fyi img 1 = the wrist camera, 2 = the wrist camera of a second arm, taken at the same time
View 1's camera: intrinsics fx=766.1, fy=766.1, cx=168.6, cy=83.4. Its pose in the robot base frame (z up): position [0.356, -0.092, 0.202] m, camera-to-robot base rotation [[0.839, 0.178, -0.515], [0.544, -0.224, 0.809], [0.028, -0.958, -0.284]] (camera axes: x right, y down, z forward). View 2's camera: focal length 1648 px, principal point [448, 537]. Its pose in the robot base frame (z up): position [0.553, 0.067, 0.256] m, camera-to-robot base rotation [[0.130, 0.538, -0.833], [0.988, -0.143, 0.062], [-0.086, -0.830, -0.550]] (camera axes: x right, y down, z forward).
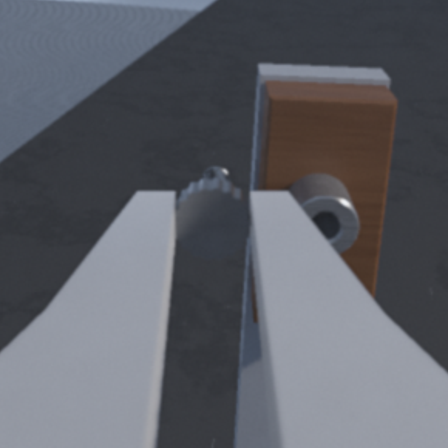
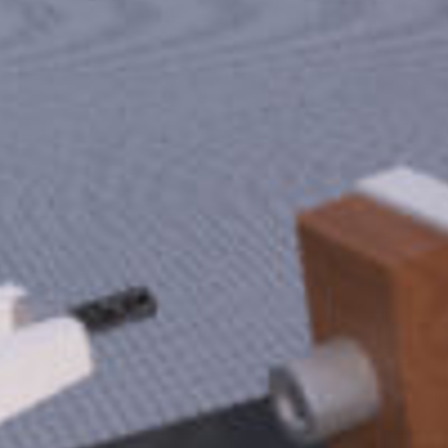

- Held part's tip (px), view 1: [215, 179]
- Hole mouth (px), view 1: [325, 227]
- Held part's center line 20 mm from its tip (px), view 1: [212, 218]
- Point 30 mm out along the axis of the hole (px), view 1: [347, 300]
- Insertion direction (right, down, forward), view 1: [0.05, -0.28, 0.96]
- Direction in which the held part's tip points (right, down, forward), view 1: [0.09, -0.25, 0.97]
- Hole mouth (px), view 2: [290, 405]
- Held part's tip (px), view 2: [149, 300]
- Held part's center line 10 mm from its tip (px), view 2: [96, 316]
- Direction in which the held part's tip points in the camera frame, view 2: [0.81, -0.35, 0.46]
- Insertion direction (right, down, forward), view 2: [0.79, -0.39, 0.47]
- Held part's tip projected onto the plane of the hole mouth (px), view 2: [200, 281]
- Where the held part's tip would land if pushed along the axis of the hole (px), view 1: [215, 160]

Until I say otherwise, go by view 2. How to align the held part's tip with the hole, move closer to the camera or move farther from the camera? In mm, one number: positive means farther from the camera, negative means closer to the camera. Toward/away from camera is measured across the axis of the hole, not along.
-15.3

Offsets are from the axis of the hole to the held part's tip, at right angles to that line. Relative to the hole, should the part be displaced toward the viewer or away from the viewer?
Toward the viewer

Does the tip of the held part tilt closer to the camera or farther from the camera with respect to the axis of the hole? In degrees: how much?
Closer, 1°

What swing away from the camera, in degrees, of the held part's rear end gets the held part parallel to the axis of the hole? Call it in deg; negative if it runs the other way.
-1

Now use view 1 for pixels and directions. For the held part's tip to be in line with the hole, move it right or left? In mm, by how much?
Right, 21.7 mm

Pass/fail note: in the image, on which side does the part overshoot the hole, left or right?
Left

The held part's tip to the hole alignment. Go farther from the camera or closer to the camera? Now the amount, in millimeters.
Farther, 20.5 mm

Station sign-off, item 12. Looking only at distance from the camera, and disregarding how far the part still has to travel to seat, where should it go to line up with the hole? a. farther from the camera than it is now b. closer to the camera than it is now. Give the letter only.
a

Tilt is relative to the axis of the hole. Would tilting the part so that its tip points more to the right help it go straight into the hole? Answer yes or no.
no

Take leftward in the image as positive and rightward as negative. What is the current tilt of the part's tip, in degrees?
-2°
